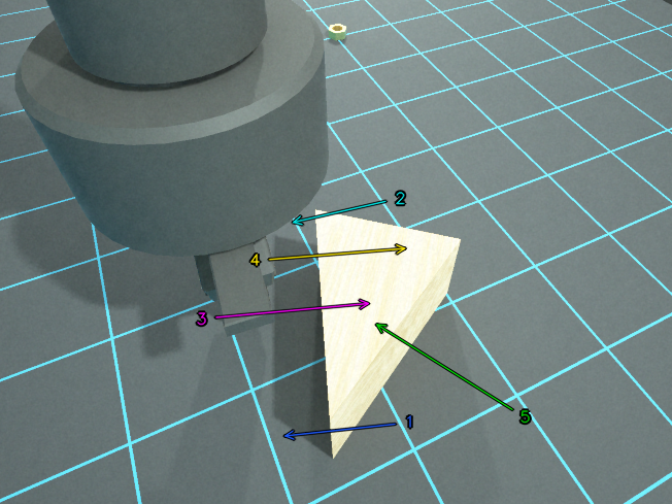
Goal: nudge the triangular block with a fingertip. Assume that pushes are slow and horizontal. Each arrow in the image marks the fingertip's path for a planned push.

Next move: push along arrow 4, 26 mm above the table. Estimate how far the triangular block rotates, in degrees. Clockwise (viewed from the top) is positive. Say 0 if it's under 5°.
57
